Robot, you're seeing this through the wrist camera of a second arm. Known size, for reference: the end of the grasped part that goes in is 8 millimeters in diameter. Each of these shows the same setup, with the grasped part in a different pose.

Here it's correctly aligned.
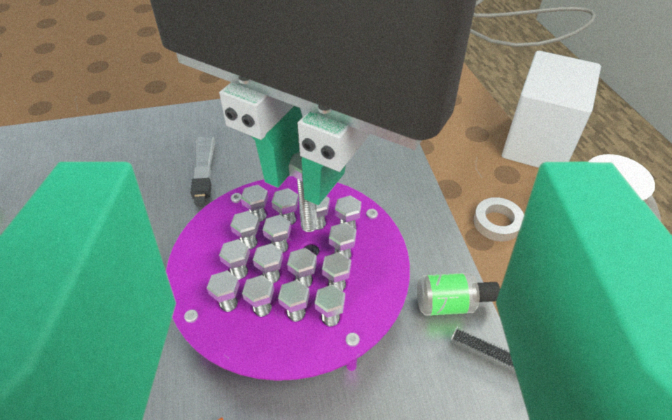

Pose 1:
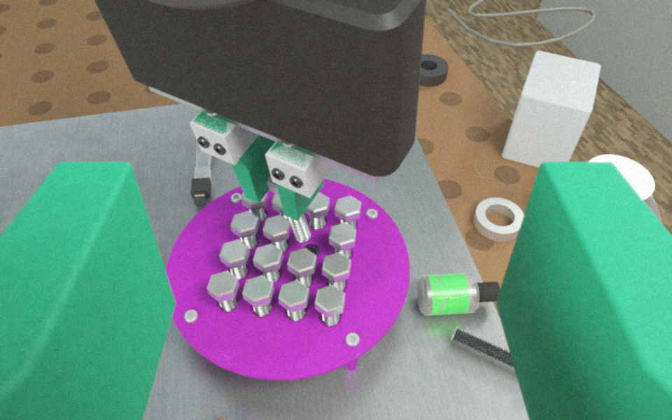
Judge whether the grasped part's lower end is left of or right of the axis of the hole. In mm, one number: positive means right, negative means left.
-3.4

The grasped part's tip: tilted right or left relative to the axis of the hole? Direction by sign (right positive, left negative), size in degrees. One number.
+9

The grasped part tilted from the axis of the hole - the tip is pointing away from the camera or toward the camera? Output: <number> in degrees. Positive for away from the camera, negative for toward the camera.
0

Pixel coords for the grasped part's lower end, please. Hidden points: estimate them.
(303, 236)

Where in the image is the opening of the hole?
(310, 249)

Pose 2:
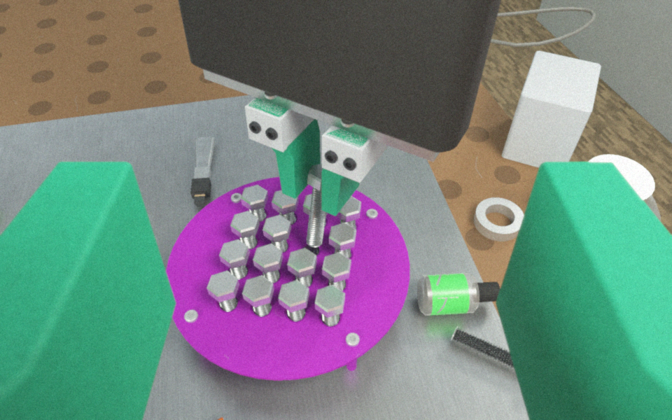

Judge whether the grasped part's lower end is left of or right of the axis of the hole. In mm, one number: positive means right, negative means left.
+1.9

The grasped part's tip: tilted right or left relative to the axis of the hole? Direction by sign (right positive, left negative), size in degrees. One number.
-8

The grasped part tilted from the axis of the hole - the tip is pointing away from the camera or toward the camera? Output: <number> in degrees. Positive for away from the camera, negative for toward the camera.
-8

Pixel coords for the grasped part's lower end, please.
(314, 242)

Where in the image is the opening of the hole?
(310, 249)

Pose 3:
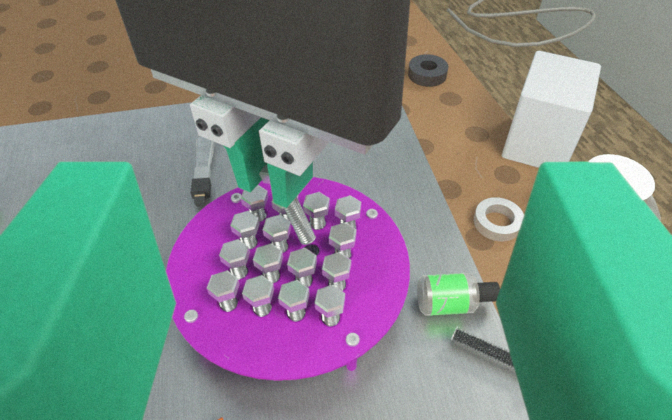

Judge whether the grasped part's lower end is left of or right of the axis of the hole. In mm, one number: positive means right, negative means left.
-1.0

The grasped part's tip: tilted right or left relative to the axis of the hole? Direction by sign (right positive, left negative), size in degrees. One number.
+18

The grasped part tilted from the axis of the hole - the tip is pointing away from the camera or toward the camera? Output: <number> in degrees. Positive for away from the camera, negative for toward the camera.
-18

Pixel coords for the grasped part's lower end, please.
(308, 239)

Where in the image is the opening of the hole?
(310, 249)

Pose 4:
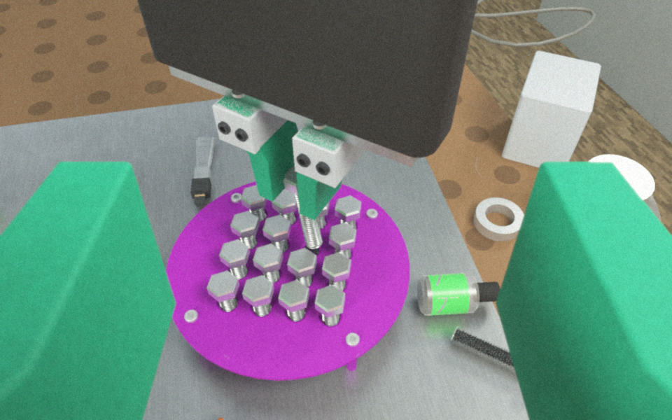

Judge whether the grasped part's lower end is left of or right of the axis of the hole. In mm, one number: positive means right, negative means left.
+1.8

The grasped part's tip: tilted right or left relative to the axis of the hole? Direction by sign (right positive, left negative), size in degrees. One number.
+6

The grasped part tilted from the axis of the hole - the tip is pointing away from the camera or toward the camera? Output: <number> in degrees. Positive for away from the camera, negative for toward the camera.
-4

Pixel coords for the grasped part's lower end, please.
(314, 242)

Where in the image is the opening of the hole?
(310, 249)

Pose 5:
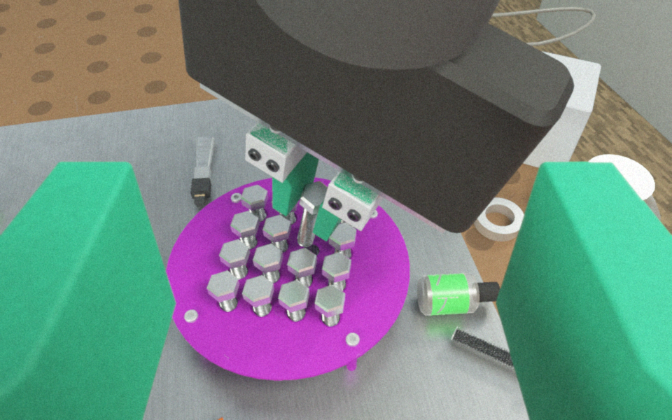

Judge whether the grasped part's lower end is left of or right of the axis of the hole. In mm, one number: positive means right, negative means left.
-2.5

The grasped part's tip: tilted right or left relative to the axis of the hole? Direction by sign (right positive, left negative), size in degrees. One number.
-9

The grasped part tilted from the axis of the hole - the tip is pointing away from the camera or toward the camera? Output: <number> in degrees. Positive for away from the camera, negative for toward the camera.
+12

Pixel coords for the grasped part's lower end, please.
(305, 240)

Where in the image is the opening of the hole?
(310, 249)

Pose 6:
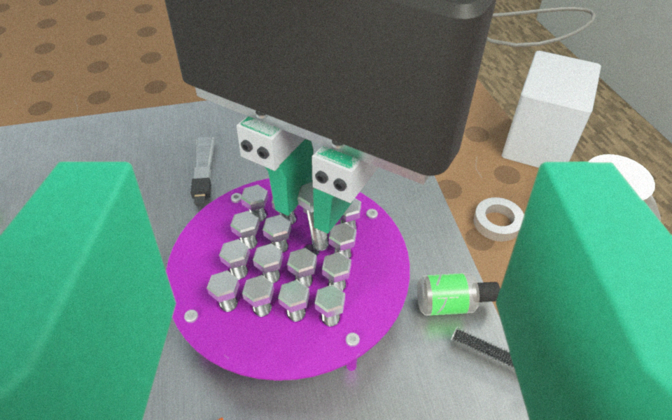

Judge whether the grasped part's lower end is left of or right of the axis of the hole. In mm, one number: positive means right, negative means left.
+5.1

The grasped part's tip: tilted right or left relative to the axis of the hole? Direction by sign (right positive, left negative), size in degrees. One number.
+3

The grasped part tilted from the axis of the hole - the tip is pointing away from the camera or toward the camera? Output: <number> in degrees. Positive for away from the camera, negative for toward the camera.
+5

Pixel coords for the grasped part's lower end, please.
(320, 244)

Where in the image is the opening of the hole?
(310, 249)

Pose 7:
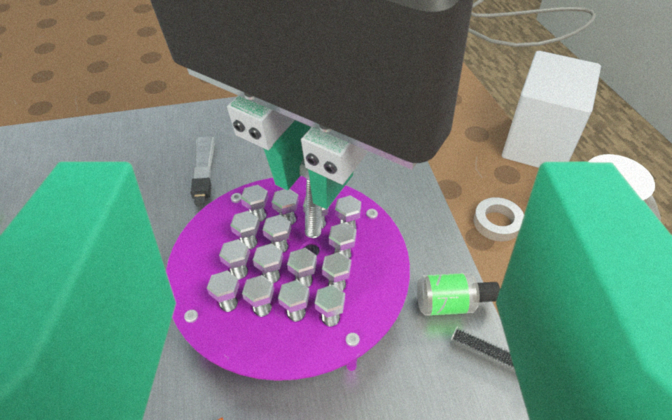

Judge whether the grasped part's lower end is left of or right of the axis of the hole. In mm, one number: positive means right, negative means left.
+1.5

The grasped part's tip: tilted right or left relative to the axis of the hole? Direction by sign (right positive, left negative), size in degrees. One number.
-4

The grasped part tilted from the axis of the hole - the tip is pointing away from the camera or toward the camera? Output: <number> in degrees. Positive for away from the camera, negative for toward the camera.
-6

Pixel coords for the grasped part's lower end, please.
(312, 232)

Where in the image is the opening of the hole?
(310, 249)
